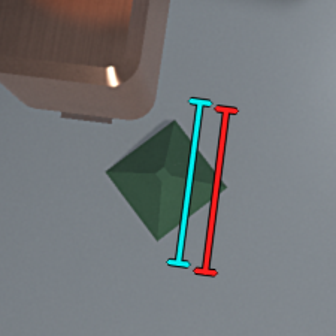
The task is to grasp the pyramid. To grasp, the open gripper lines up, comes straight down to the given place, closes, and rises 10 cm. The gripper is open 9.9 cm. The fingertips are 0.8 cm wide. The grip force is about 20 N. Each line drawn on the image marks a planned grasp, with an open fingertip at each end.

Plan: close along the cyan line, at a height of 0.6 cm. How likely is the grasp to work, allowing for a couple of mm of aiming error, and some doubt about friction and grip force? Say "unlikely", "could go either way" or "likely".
unlikely
